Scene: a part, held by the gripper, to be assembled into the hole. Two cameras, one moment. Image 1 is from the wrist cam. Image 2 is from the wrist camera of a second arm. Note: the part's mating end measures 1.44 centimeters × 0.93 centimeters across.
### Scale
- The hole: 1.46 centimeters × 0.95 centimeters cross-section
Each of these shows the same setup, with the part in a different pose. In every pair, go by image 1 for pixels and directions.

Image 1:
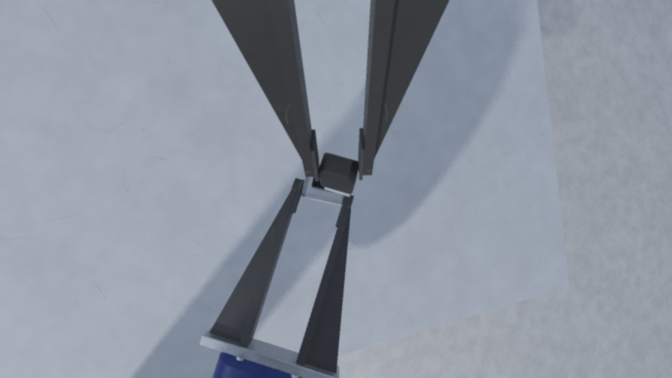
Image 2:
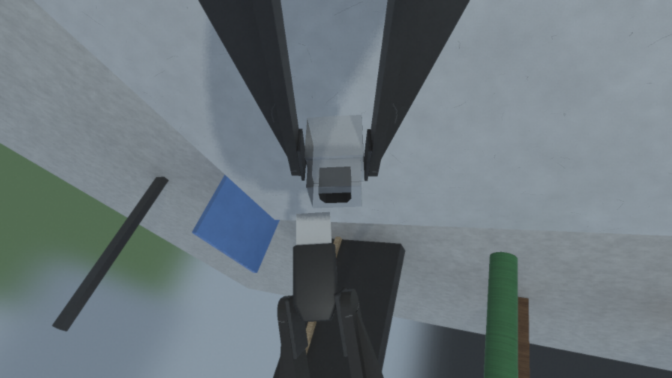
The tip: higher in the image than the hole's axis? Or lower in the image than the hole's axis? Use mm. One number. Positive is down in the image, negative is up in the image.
4
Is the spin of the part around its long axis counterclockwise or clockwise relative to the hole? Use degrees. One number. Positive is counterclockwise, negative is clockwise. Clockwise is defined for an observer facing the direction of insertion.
-5
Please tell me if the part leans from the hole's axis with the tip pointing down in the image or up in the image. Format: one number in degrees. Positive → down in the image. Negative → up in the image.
7
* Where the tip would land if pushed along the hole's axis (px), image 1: (339,187)

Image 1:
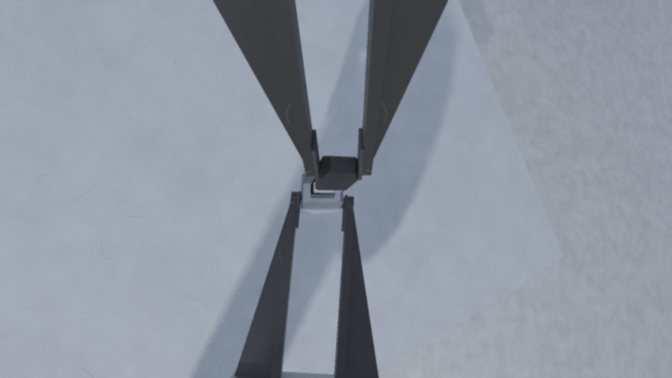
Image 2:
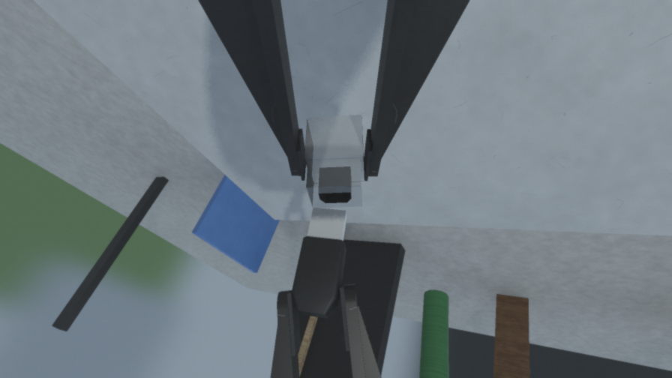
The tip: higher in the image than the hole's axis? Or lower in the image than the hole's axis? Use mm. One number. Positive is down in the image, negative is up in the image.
1
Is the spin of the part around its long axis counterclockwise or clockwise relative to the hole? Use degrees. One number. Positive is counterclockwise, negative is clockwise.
0
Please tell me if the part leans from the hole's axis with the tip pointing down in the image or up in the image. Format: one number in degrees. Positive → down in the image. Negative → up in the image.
0
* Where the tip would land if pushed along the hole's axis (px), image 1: (326,188)

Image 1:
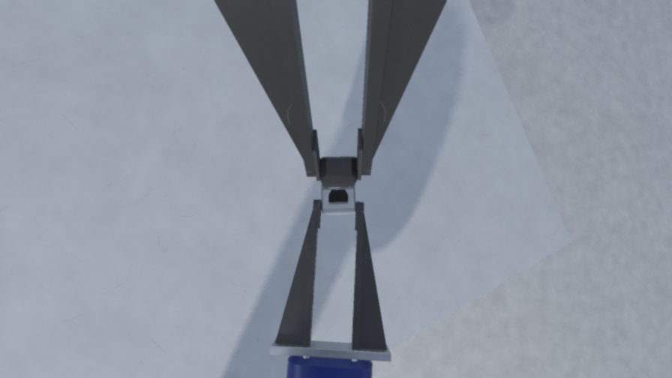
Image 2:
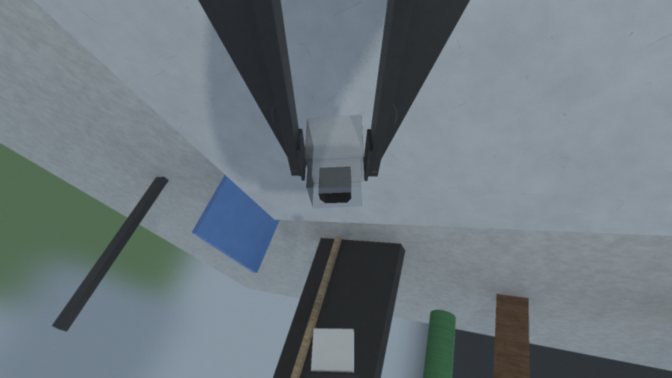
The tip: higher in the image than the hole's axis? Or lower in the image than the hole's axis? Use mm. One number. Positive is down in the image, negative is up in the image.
-2
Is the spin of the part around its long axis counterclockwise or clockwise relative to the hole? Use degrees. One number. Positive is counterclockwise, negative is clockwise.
-1
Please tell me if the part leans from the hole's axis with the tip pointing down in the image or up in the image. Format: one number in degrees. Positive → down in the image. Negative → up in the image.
-3
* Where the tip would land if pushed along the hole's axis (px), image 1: (338,193)

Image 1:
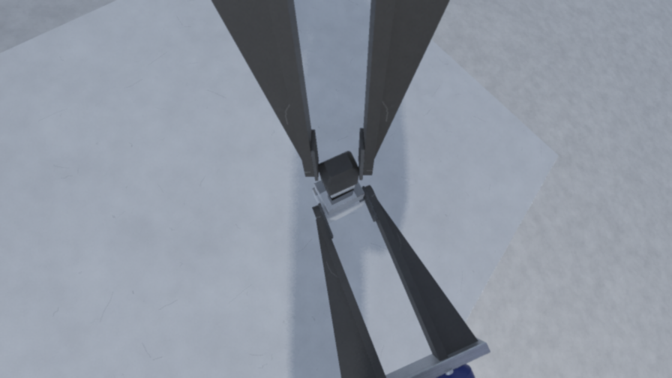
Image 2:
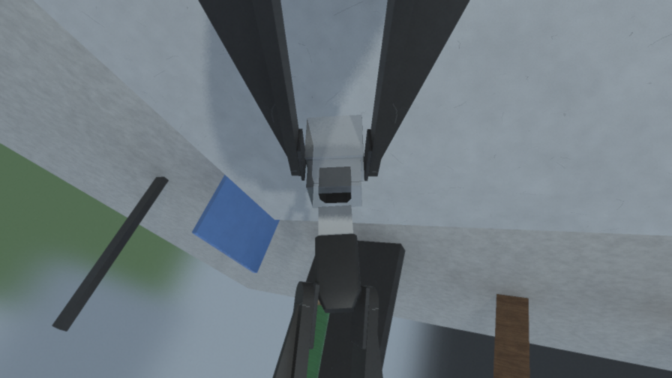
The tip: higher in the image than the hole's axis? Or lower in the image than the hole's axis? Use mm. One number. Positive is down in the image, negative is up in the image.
0
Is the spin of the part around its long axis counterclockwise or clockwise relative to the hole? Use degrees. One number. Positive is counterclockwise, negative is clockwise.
-2
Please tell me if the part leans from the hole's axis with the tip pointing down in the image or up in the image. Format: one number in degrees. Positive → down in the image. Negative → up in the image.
-2
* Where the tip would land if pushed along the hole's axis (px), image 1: (339,188)

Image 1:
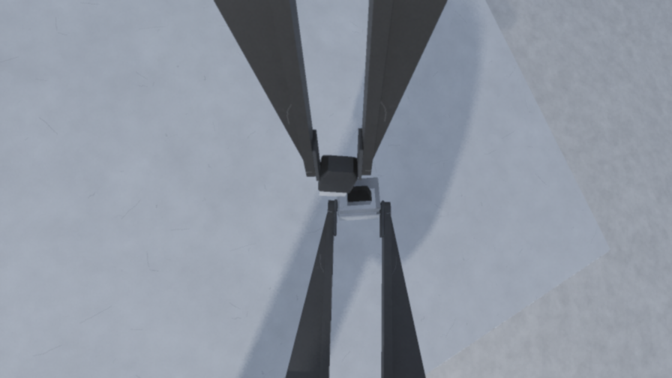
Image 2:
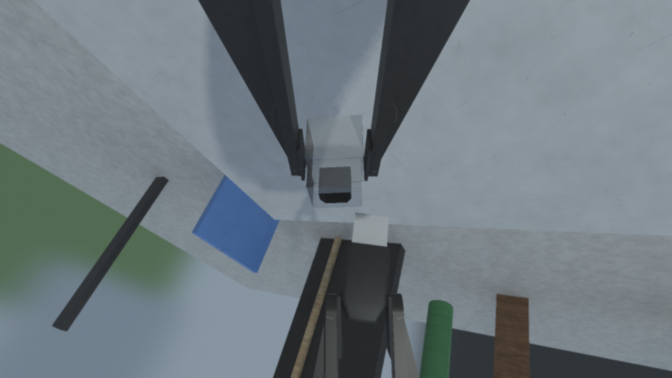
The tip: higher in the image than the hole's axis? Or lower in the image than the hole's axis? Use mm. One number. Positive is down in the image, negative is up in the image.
-1
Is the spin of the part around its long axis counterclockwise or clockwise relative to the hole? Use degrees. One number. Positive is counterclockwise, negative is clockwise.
-5
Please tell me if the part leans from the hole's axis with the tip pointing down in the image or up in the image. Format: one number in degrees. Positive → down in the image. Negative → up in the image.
3
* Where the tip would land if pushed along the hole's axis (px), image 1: (332,191)
